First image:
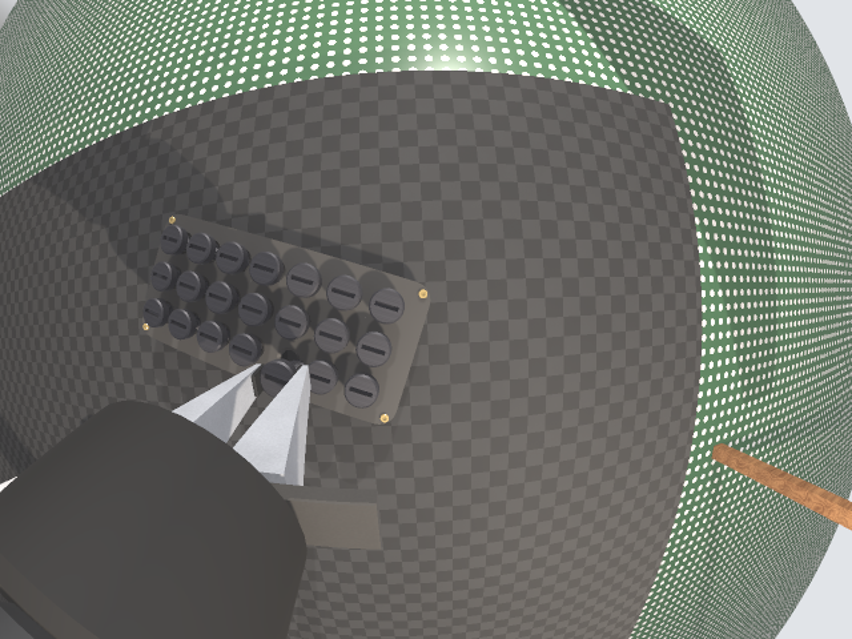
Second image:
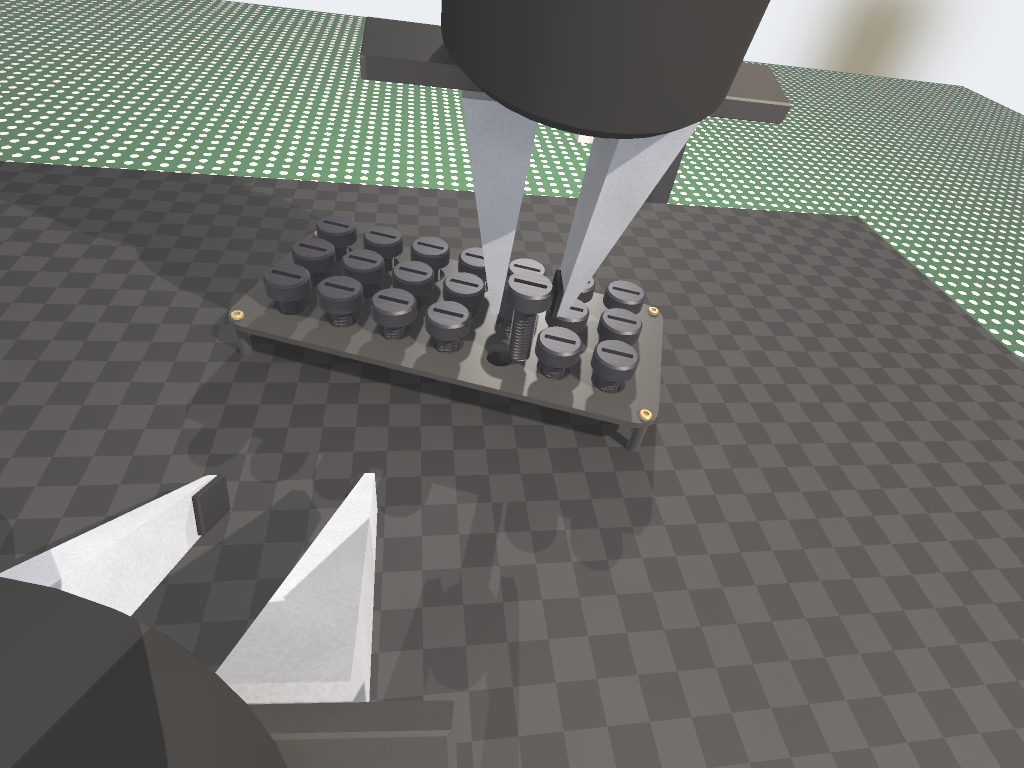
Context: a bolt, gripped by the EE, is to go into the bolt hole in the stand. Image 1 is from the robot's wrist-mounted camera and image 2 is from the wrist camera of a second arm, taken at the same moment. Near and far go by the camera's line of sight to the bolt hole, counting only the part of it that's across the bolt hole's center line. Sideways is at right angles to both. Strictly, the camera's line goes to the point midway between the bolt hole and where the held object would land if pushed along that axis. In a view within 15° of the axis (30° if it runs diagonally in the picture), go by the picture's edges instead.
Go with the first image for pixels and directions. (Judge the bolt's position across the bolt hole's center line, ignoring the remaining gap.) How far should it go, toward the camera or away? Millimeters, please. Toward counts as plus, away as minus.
-5 mm
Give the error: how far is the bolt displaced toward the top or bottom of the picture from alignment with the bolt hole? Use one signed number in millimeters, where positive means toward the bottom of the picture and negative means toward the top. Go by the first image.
+7 mm
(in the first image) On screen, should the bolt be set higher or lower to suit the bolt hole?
higher
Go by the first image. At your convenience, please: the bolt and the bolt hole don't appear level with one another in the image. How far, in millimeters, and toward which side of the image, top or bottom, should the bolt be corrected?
Toward the top, 7 mm
